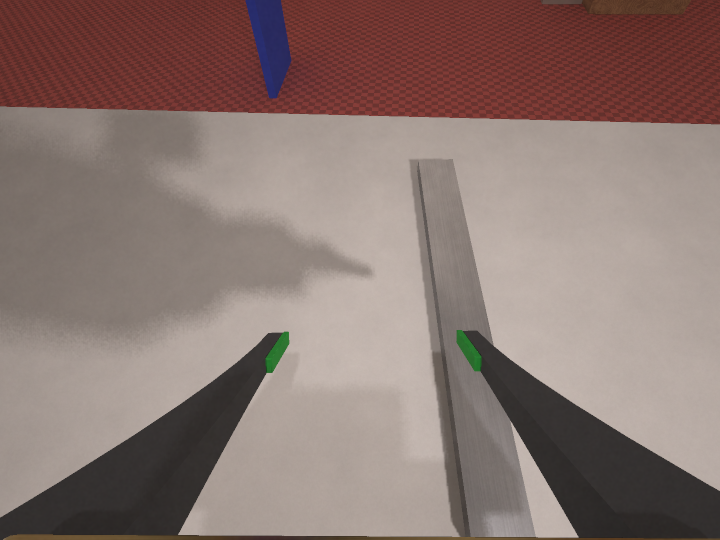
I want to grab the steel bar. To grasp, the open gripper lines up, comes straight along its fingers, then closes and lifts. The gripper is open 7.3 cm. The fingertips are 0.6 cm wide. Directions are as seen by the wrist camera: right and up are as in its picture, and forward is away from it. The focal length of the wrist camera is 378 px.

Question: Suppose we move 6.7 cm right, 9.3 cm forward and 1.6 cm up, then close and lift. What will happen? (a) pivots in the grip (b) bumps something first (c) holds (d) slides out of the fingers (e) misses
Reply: c

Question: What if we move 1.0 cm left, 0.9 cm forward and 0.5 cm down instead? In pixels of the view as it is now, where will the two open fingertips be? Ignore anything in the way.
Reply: (270, 345) and (428, 344)

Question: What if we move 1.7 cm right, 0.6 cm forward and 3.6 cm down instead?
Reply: (328, 413) and (489, 412)

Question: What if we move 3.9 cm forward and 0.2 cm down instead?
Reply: (302, 329) and (437, 327)

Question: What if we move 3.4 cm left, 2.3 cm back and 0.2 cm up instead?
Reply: (187, 343) and (380, 341)
